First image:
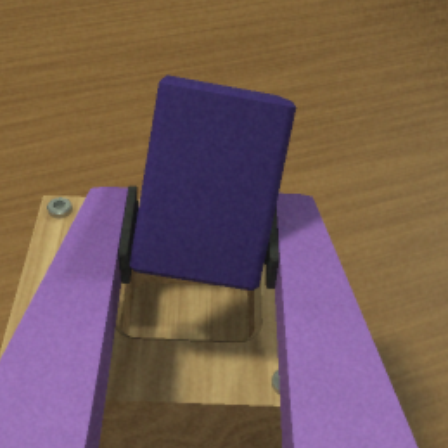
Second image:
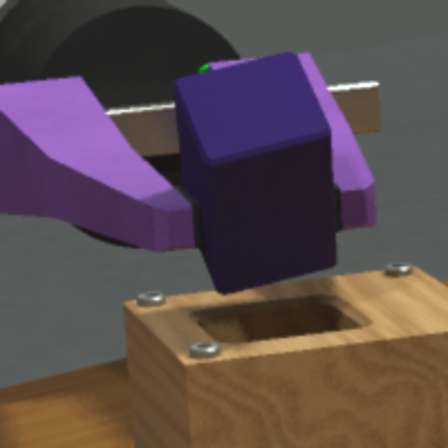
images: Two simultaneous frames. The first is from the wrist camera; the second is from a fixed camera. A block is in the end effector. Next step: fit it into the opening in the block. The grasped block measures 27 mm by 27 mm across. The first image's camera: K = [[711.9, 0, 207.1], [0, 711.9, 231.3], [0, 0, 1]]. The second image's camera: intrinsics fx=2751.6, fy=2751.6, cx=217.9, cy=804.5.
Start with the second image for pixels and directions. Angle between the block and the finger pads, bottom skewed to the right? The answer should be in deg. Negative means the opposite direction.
8
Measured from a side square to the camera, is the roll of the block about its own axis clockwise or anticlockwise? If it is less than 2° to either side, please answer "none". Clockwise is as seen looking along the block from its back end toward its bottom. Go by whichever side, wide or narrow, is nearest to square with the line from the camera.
anticlockwise
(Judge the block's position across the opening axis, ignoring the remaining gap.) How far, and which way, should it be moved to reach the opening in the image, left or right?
2.8 mm right
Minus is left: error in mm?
-2.8 mm
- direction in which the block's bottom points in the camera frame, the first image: [-0.18, 0.96, 0.23]
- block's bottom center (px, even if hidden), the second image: [261, 241]
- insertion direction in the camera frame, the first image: [-0.03, 0.70, 0.71]
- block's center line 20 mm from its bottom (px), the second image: [256, 172]
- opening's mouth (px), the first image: [189, 282]
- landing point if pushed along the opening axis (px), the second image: [265, 311]
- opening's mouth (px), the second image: [279, 318]
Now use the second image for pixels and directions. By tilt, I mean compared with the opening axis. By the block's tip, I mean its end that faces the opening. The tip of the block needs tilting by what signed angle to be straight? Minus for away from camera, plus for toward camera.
+33°
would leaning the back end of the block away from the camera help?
yes
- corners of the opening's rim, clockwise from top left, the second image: [191, 311], [329, 295], [370, 325], [226, 343]
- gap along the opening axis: 15.3 mm
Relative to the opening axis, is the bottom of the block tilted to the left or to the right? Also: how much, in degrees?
right, 1°
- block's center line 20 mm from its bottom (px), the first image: [209, 175]
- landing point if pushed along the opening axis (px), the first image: [192, 307]
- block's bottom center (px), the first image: [193, 264]
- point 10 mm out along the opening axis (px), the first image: [190, 254]
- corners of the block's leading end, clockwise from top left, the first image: [140, 240], [244, 257], [254, 291], [132, 271]
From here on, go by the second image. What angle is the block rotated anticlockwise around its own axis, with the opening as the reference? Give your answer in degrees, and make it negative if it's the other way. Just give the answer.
0
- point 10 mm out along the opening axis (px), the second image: [276, 272]
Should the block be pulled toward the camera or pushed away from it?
pulled
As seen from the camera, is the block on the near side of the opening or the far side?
far
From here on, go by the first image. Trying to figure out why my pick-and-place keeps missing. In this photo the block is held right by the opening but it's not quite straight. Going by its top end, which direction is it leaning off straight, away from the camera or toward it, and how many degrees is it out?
Away from the camera, 32°
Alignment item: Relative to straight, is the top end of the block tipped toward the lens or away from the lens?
The top end is tipped 32° away from the lens.
